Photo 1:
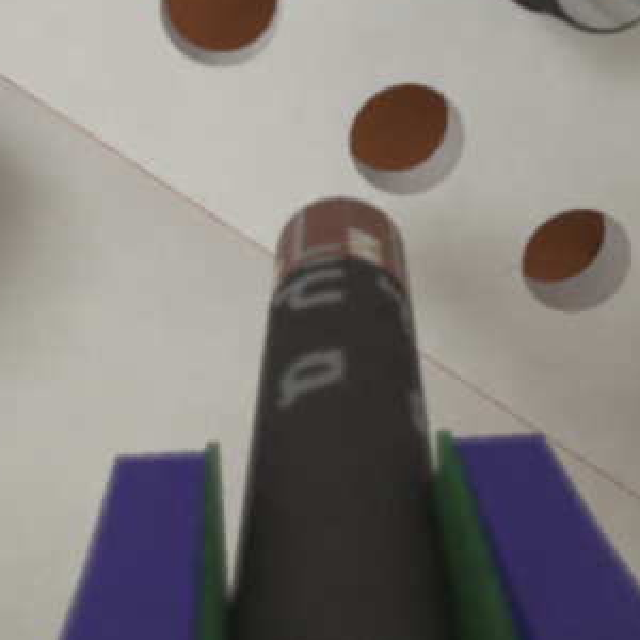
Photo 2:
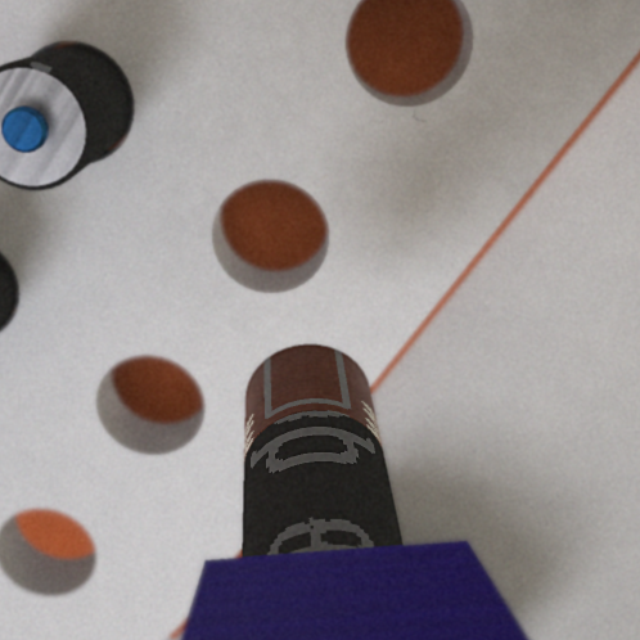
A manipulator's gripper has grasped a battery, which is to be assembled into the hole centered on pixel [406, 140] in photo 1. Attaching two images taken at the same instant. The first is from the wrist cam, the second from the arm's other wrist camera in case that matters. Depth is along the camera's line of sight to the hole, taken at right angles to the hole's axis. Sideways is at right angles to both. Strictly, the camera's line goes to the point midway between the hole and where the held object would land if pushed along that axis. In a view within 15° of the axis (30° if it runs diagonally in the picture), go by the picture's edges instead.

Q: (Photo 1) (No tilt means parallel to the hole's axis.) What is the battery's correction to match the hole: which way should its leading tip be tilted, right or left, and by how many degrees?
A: Left, 7 degrees
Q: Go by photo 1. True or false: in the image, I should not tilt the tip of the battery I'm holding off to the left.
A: False
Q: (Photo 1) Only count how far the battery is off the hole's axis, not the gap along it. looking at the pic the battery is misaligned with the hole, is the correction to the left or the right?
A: to the right
